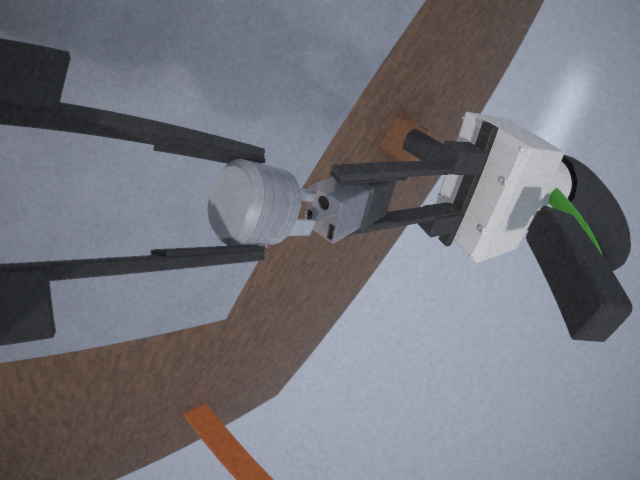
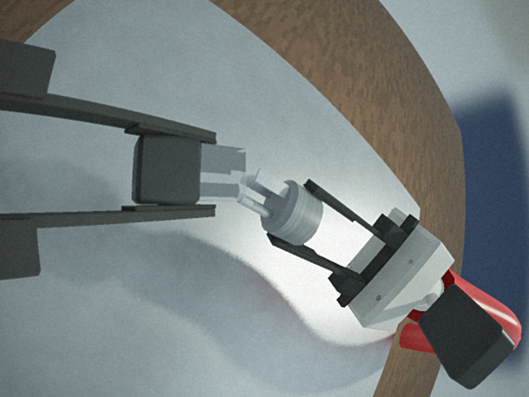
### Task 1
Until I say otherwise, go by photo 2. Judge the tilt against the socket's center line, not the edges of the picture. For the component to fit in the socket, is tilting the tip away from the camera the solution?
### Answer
No

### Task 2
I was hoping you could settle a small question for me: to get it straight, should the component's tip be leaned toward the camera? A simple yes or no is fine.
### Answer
Yes

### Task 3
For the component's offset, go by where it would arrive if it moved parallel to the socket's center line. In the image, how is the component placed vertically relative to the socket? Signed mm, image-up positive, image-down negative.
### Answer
-3.6 mm

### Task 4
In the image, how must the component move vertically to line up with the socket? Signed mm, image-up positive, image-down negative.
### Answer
+3.6 mm

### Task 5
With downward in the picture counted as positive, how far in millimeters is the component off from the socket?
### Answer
+3.6 mm

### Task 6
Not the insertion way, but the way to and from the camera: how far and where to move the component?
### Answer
3.4 mm closer to the camera

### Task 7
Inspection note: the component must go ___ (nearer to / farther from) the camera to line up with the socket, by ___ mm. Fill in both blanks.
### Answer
Nearer to, 3.4 mm

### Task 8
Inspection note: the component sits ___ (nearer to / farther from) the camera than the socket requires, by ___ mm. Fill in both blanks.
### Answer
Farther from, 3.4 mm

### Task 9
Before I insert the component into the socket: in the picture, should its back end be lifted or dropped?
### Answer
Lifted

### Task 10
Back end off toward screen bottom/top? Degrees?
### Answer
Toward screen bottom, 24.7°
